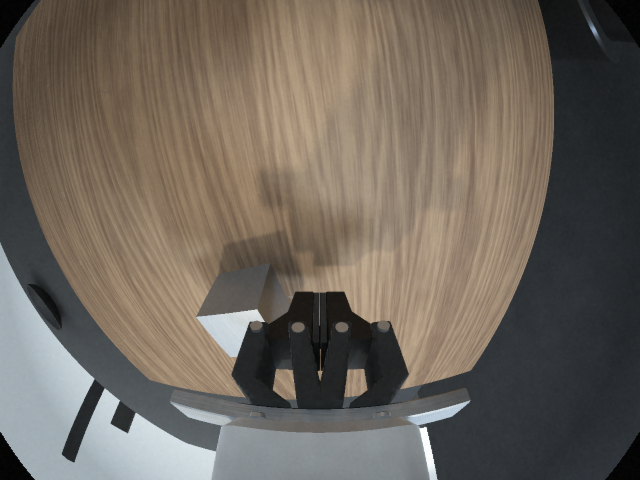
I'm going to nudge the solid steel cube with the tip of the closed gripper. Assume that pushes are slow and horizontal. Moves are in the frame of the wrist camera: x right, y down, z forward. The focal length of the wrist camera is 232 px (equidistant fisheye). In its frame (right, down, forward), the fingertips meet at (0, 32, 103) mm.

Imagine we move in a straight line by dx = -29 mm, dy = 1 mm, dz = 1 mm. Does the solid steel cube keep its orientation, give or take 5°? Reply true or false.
false

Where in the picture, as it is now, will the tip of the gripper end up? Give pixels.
(258, 309)

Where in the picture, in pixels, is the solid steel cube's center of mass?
(248, 312)

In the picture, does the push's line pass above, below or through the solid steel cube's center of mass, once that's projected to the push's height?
Above it

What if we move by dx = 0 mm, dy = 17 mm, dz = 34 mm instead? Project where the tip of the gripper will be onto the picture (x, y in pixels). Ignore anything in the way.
(319, 320)

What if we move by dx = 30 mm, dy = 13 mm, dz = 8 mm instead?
(377, 326)
